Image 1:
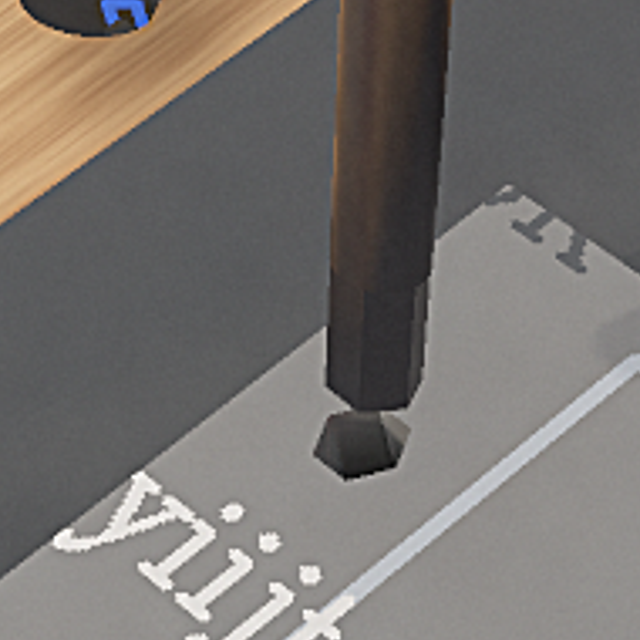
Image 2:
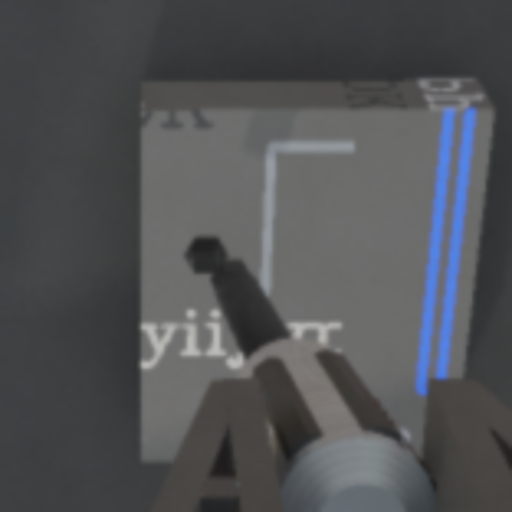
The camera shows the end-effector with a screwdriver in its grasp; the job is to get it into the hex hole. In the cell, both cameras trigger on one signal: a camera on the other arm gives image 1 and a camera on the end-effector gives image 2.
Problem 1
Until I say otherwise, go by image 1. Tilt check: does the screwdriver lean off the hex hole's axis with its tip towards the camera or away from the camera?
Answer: Towards
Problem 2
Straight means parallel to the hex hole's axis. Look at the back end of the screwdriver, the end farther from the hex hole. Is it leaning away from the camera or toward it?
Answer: Away
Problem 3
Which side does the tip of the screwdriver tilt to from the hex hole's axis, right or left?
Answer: Left
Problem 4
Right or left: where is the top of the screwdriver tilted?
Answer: right
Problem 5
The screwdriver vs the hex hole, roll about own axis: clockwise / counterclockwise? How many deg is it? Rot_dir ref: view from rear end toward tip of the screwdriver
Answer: 0 degrees
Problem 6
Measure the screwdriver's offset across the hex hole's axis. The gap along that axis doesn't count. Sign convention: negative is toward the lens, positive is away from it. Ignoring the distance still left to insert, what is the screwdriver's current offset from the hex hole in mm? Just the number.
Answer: -3
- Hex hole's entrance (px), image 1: [362, 441]
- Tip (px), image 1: [373, 387]
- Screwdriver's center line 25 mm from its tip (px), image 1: [393, 49]
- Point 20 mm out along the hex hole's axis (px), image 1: [302, 228]
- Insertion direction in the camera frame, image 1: [0.07, 0.52, 0.85]
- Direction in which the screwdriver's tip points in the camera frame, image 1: [-0.14, 0.65, 0.75]
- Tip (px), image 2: [231, 278]
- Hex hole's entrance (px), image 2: [206, 255]
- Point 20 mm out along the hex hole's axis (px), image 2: [212, 316]
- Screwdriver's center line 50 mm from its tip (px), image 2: [273, 359]
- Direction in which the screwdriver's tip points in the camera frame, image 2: [-0.04, -0.27, 0.96]
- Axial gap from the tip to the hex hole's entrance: 8 mm
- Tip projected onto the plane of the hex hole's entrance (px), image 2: [227, 254]
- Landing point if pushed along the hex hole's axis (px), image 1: [394, 466]
